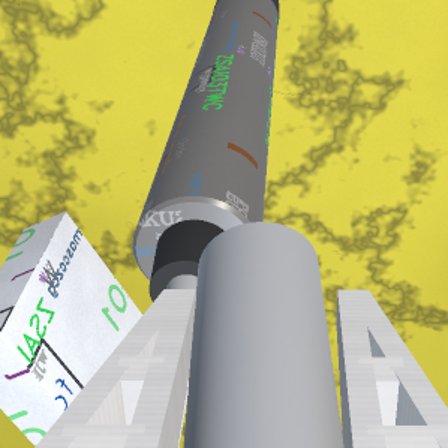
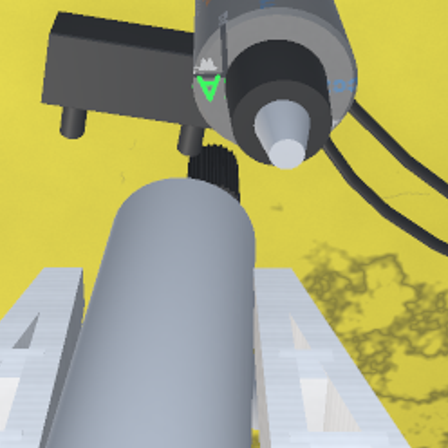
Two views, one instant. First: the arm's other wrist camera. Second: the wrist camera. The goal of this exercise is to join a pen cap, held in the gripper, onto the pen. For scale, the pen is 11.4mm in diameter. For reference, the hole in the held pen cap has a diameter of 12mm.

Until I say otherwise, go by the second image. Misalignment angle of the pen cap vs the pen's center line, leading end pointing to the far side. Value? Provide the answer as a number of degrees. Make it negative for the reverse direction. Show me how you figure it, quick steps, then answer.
Leading end at (183, 238)
20 mm back along its center line: (157, 405)
If it were straight, that would be at (176, 420)
The difference has a component of 14.3 px to the near side
At about 9.59 px/mm, that's 14.3 / 9.59 = 1.5 mm
Its tail end leans asin(1.5 / 20) = 4° that way, so its leading end points to the far side
So: 4
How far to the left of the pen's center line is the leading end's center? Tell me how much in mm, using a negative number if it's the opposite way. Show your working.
Leading end at (183, 238), pen at (287, 154)
Gap along the axis ≈ 0.8 mm
Pushed straight on, it lands at (183, 232)
Its miss has a component of 107.5 px left
Scale that way ≈ 10.22 px/mm
Offset = 107.5 / 10.22 = 10.5 mm
So: 10.5
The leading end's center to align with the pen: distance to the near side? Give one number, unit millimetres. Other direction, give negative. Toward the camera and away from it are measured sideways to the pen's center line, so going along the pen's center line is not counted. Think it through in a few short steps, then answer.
The second image: leading end at (183, 238), pen at (287, 154)
The first image: leading end at (258, 266), pen at (181, 321)
Let g be the gap along the axis, d the offset away from the second image's camera, and s the offset to the right in the second image
s ≈ -10.5 mm
In the second image it looks 6.5 mm out along the axis: 0.58 g + 0.81 d + 0.09 s = 6.5
In the first image it looks -7.3 mm out along the axis: 0.71 g - 0.67 d + 0.2 s = -7.3
Solving: g = 0.8 mm, d = 8.6 mm
So: 8.6
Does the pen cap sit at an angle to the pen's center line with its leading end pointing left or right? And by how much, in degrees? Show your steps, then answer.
Leading end at (183, 238)
20 mm back along its center line: (157, 405)
If it were straight, that would be at (176, 420)
The difference has a component of 18.3 px left
At about 13.25 px/mm, that's 18.3 / 13.25 = 1.4 mm
Its tail end leans asin(1.4 / 20) = 4° that way, so its leading end points right
So: 4° right
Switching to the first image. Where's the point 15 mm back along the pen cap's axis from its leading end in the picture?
(261, 378)
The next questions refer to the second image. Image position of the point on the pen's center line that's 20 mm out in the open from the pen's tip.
(313, 316)
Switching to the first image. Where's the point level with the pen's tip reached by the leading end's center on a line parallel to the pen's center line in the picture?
(259, 262)
